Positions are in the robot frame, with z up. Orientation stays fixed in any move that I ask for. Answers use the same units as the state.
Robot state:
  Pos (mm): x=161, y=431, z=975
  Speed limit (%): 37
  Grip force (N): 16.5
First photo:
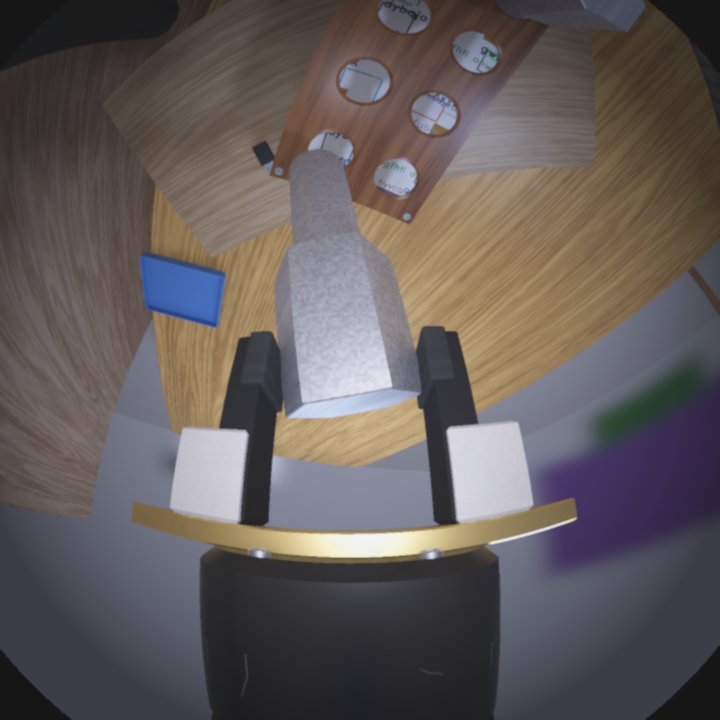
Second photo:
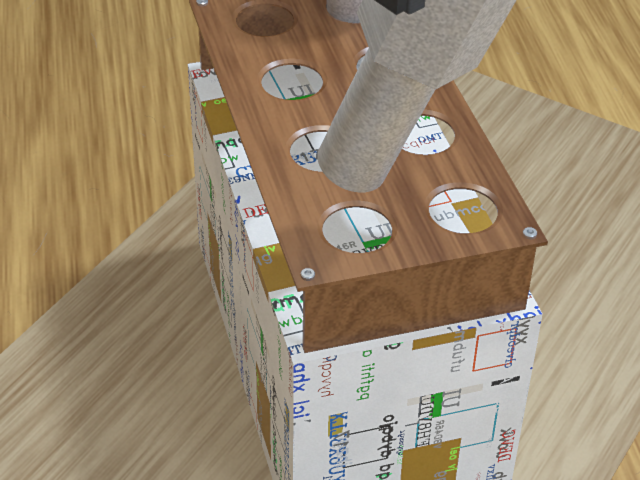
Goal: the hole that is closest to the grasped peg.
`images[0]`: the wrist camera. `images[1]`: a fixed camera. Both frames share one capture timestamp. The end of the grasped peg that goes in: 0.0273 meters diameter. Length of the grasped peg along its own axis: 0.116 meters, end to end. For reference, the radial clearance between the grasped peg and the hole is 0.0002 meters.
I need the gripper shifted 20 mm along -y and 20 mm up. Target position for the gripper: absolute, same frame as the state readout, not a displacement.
x=161, y=411, z=995
